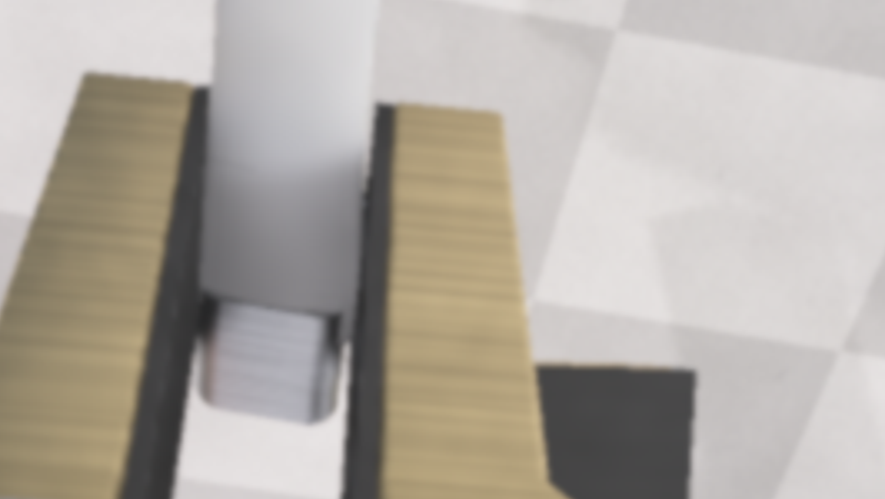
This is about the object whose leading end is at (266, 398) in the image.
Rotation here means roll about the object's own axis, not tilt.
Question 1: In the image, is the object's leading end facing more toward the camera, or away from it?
away
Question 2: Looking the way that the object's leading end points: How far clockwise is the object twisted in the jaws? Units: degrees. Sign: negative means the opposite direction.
8
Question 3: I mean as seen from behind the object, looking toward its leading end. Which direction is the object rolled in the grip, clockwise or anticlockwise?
clockwise
